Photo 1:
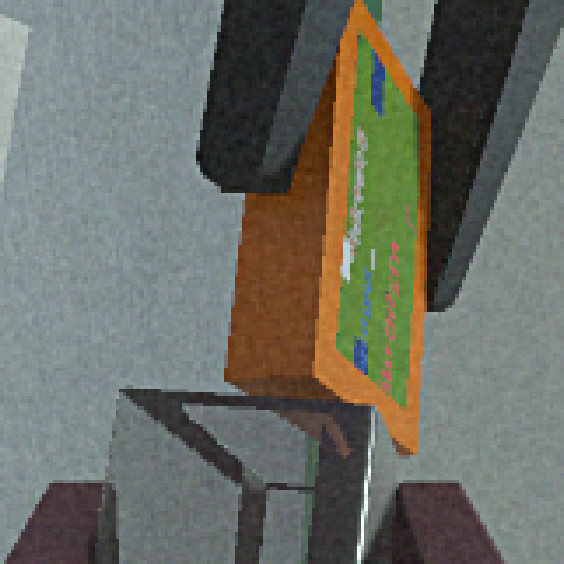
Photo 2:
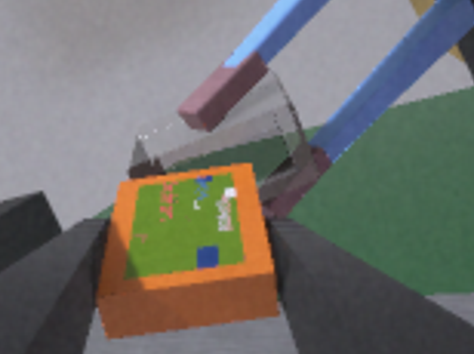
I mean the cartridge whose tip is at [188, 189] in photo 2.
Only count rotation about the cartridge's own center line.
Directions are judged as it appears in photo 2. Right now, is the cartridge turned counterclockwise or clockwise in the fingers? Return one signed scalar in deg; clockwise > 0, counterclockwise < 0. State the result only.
-9
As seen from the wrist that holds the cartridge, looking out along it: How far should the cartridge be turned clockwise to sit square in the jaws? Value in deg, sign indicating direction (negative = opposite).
9
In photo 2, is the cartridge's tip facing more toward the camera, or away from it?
away
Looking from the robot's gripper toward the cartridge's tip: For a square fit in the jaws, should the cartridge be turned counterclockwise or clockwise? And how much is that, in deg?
clockwise, 9°
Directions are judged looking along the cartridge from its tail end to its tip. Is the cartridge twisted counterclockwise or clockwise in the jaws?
counterclockwise
